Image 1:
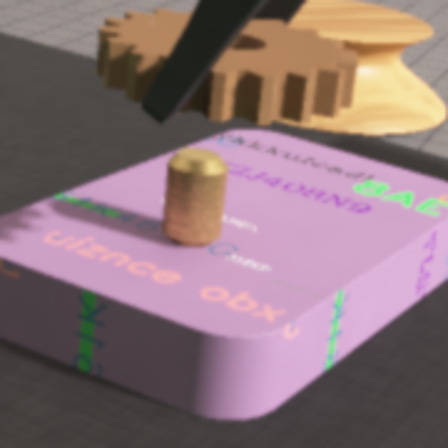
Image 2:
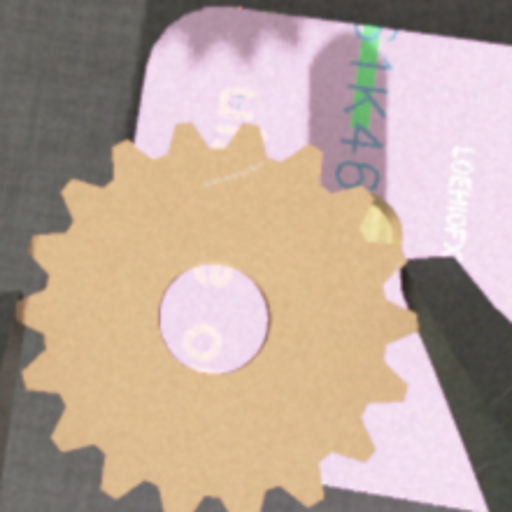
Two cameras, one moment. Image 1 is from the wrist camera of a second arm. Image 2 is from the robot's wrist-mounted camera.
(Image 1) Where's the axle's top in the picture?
(199, 154)
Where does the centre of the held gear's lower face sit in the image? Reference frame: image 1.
(226, 84)
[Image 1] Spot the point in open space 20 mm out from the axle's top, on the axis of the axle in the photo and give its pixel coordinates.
(208, 56)
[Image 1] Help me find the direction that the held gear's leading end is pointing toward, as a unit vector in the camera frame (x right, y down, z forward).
[-0.13, 0.89, 0.43]
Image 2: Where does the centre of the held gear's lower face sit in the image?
(213, 318)
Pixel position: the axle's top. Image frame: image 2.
(360, 233)
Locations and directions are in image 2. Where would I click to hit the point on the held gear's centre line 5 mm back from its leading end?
(214, 317)
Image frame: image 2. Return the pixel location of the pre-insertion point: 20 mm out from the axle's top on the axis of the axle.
(381, 217)
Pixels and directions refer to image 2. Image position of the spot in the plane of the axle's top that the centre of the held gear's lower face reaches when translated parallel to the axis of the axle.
(211, 322)
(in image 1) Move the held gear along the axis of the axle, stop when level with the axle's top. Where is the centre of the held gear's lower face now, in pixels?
(214, 196)
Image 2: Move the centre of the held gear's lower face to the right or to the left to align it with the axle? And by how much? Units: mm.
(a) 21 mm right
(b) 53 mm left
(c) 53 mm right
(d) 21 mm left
a
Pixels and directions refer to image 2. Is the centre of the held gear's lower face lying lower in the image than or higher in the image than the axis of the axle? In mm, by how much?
12 mm lower
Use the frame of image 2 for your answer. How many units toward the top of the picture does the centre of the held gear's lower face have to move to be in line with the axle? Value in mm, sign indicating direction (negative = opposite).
12
